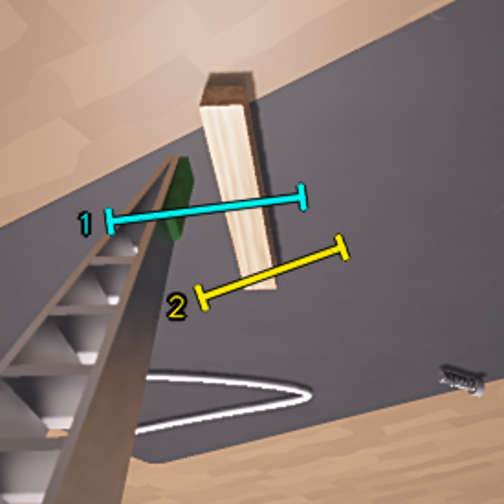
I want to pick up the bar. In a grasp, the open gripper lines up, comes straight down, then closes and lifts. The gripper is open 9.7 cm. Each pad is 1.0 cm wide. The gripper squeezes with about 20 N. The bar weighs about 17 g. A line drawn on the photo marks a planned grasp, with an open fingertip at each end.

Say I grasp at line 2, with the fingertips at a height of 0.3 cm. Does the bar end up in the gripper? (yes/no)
no
